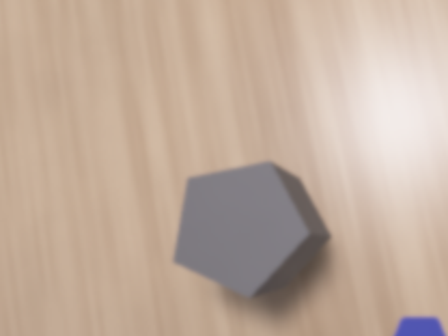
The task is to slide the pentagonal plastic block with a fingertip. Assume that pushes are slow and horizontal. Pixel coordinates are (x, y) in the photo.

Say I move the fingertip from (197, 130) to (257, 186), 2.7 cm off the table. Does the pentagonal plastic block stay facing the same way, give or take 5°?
No
